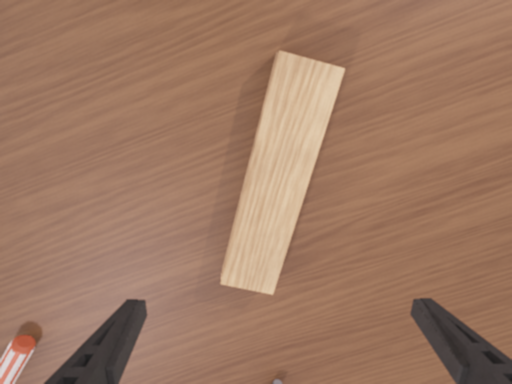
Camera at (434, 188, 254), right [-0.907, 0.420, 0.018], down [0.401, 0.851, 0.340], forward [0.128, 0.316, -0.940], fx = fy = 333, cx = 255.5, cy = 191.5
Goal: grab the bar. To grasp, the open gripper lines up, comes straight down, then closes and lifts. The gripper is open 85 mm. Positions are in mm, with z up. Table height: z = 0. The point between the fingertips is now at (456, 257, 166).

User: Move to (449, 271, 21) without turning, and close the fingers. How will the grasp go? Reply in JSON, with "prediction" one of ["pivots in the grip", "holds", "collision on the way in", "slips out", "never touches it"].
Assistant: {"prediction": "holds"}
